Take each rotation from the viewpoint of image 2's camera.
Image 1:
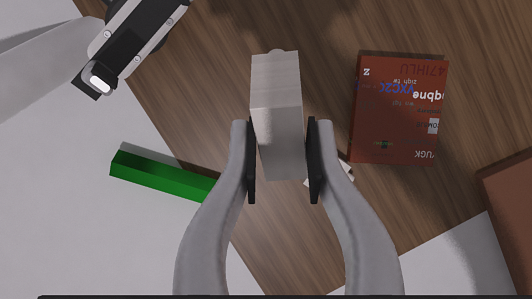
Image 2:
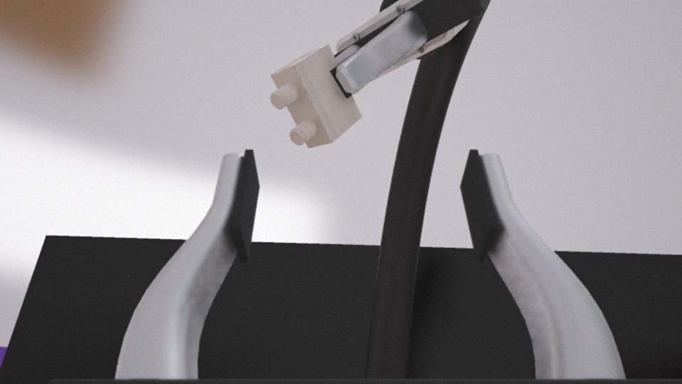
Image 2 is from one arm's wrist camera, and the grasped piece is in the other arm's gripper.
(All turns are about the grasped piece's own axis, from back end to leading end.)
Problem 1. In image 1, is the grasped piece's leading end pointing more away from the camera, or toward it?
Away

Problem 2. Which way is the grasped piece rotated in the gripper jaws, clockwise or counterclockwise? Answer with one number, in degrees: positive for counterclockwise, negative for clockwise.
-7

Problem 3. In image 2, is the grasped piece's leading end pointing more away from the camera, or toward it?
Toward

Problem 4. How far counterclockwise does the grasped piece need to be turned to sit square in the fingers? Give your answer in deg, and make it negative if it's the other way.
7
